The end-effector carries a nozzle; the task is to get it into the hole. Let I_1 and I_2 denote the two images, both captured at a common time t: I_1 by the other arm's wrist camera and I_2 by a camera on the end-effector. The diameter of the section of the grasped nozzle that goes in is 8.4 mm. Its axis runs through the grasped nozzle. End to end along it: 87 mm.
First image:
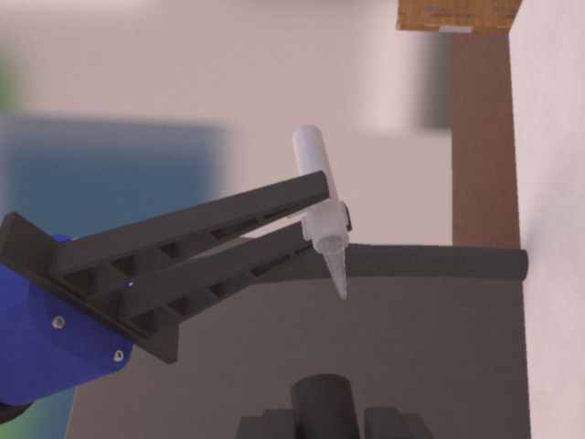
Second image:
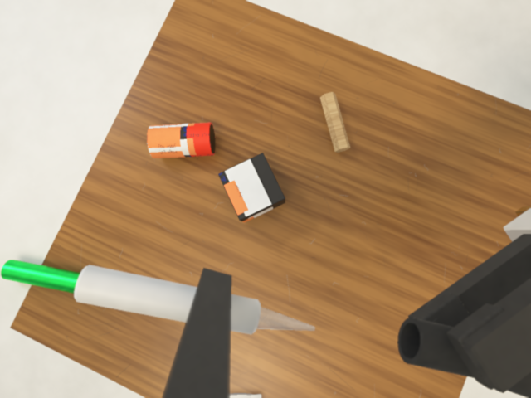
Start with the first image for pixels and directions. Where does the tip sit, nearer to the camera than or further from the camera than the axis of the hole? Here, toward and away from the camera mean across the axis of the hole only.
Further
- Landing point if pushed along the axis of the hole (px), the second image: (391, 345)
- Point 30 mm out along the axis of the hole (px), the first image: (308, 297)
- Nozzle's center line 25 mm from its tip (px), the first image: (330, 240)
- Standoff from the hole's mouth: 32.8 mm
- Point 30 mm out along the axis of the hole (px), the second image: (334, 323)
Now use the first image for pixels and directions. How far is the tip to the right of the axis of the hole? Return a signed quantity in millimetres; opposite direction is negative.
11.0
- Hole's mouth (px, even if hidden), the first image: (320, 388)
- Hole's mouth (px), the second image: (409, 340)
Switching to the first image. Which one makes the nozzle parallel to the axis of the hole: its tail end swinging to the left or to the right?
Right
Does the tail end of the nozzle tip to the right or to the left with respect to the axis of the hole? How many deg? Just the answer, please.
2° left
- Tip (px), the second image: (314, 328)
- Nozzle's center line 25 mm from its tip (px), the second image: (252, 316)
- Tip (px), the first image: (343, 297)
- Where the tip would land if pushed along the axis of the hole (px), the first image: (362, 394)
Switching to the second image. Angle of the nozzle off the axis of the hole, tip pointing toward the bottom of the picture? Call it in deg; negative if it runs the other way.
-1
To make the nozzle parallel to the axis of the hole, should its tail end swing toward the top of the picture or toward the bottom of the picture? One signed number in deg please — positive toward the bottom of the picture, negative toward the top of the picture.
-1
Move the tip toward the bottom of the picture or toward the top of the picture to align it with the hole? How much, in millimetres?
3.3 mm up
